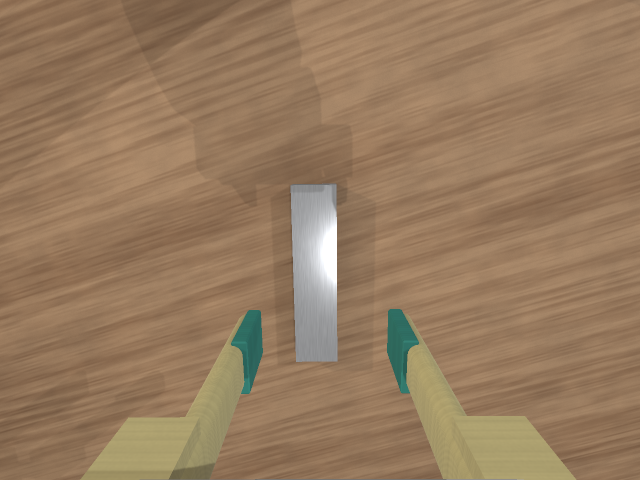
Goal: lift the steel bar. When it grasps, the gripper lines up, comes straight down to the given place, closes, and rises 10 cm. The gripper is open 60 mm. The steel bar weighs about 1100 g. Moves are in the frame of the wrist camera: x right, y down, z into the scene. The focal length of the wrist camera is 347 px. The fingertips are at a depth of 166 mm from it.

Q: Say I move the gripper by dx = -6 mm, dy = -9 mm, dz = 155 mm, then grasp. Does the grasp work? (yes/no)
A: no
